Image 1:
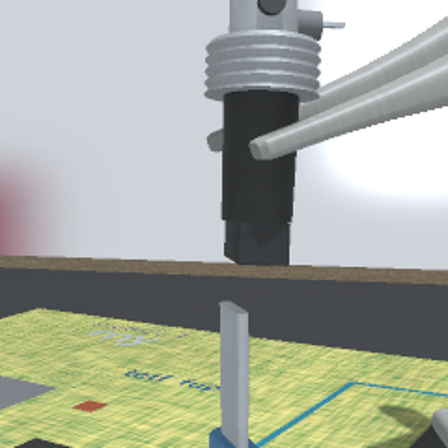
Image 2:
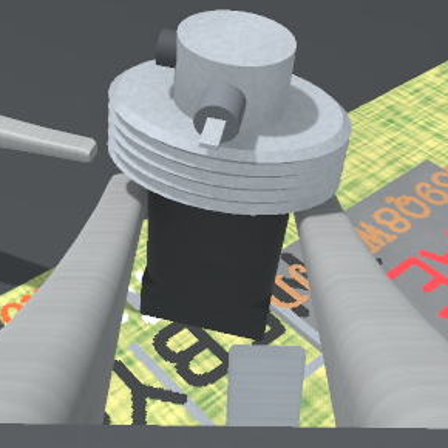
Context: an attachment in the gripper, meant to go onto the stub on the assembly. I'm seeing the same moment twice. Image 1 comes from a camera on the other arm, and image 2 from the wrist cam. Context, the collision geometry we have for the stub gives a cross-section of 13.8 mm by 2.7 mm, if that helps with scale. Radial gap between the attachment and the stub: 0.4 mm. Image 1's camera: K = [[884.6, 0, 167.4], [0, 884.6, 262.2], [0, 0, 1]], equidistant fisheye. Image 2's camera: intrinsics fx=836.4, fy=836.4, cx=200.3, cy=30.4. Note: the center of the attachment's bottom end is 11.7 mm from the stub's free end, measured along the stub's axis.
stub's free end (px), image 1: (233, 307)
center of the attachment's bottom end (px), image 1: (254, 261)
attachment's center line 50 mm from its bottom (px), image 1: (263, 14)
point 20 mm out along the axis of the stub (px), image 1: (232, 215)
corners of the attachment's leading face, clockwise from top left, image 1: (223, 256), (269, 257), (289, 266), (237, 265)
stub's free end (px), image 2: (267, 351)
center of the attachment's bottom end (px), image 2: (206, 305)
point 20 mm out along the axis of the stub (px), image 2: (273, 266)
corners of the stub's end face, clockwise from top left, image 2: (229, 344), (304, 346), (306, 358), (229, 356)
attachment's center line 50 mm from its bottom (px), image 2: (233, 65)
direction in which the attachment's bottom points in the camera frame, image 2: [-0.07, 0.84, 0.53]
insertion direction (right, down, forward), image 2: [-0.01, 0.88, 0.47]
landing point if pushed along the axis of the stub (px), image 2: (205, 353)
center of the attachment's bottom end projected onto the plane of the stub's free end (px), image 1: (254, 317)
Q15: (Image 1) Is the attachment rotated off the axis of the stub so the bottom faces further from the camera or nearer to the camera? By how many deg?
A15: nearer, 5 deg
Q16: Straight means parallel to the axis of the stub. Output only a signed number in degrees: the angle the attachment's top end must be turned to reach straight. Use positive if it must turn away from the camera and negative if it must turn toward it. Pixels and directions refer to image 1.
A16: -5
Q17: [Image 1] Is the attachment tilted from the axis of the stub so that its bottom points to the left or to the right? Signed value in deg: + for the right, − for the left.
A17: -3
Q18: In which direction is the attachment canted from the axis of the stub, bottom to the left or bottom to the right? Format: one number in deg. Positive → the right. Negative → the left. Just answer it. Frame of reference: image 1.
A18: -3
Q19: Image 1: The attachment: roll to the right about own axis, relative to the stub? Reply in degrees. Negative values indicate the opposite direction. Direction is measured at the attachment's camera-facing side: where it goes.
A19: -11
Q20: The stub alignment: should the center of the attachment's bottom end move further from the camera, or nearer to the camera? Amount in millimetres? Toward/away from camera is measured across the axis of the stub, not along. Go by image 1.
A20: further, 10.2 mm
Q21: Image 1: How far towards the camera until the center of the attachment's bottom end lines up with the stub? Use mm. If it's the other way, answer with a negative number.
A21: -10.2
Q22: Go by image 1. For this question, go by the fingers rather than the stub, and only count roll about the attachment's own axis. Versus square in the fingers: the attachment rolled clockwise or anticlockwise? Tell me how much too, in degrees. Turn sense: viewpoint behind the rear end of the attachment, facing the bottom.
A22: clockwise, 11 deg
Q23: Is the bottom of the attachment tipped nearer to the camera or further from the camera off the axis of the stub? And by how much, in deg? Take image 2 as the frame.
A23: further, 4 deg
